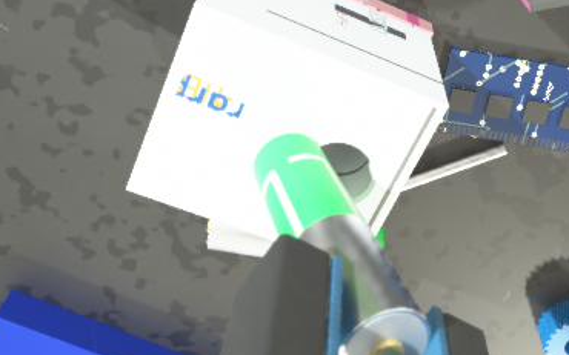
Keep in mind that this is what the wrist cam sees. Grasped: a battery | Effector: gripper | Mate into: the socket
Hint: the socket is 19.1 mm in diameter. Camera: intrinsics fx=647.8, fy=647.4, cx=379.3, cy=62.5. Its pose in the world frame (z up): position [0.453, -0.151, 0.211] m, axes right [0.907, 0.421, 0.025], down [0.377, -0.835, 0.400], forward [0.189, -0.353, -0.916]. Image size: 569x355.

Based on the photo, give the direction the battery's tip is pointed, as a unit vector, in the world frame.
[-0.33, -0.15, -0.93]
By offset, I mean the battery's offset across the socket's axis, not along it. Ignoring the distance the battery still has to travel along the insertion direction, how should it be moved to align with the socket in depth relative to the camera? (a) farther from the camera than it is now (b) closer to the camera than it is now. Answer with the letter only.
a
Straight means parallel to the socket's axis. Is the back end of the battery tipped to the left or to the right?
right
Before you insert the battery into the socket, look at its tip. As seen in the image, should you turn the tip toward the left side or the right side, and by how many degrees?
The right side, 21 degrees
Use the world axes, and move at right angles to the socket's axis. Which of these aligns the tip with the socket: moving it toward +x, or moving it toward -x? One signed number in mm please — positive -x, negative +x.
-14.2
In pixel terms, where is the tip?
[287, 163]
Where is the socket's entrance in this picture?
[337, 175]
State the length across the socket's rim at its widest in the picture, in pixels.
71
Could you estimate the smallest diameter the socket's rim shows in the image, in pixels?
60
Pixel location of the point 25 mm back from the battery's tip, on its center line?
[316, 219]
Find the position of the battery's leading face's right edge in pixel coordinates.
[321, 161]
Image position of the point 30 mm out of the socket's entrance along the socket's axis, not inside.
[333, 248]
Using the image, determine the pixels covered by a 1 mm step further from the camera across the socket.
3.2
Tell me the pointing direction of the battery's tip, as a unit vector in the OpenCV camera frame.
[-0.38, -0.37, 0.85]
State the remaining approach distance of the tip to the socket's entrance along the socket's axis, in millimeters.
4.3 mm
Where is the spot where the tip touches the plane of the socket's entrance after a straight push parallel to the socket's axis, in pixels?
[289, 154]
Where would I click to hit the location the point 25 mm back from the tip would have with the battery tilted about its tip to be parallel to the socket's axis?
[275, 224]
